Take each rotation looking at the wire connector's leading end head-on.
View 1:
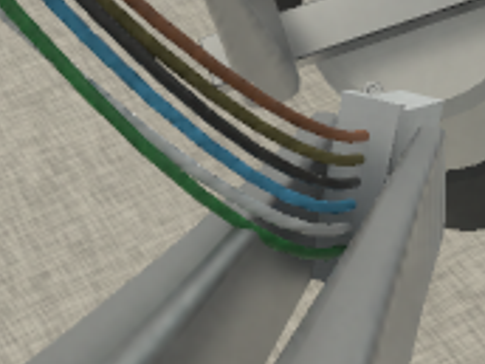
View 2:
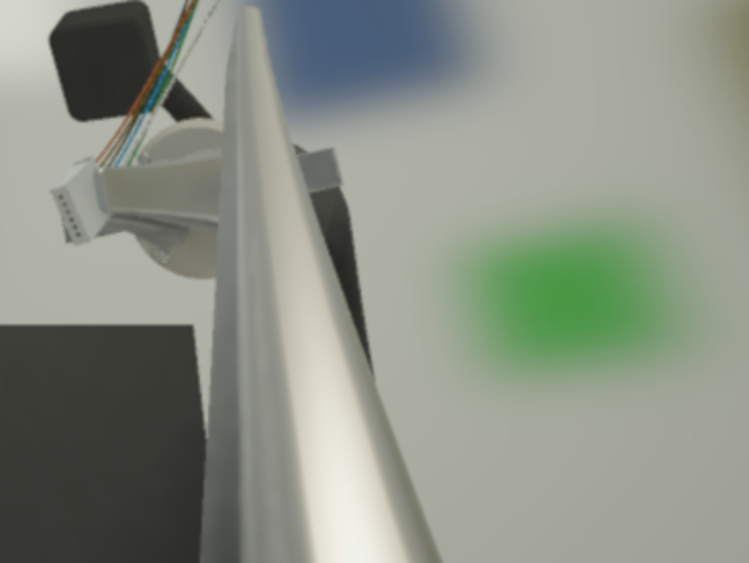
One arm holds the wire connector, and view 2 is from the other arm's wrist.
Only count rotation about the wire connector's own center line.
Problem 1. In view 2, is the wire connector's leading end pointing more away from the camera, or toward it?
toward

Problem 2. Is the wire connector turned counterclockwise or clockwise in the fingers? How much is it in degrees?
counterclockwise, 6°
